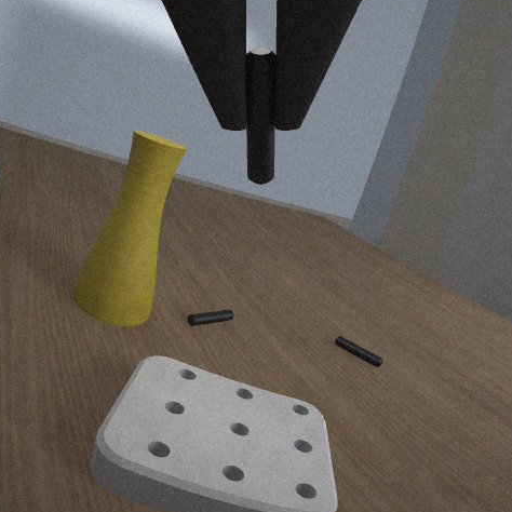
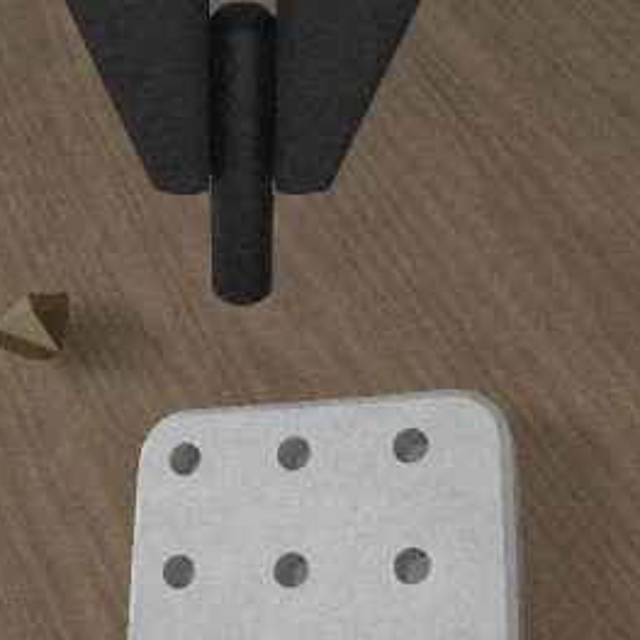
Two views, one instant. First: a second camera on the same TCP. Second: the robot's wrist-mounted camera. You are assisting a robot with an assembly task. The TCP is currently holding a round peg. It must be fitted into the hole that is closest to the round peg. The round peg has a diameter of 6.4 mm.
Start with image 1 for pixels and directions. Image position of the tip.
(260,179)
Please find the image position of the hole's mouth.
(158,449)
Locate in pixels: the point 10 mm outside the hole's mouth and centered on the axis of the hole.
(166,426)
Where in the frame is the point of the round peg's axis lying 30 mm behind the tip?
(260,60)
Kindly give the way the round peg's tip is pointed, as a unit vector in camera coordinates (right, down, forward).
[-0.03, 0.85, 0.53]
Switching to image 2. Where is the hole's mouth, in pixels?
(410,445)
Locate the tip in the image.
(242,295)
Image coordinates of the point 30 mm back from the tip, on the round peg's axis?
(242,29)
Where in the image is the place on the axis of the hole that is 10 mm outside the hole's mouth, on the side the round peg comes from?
(399,431)
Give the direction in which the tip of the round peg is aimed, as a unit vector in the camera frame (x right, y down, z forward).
[-0.03, 0.85, 0.53]
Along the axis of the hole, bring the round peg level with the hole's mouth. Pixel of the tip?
(401,474)
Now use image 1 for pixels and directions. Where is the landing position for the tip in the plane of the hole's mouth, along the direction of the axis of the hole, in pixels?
(168,440)
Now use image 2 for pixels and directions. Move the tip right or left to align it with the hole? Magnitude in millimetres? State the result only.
Right, 2 mm
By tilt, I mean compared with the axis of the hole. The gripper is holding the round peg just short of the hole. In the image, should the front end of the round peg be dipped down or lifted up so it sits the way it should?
up
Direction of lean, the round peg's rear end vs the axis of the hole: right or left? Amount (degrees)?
Right, 16.4 deg
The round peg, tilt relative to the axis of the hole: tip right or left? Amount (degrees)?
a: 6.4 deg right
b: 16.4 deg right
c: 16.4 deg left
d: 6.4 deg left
c
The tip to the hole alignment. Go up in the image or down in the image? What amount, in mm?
Up, 5 mm
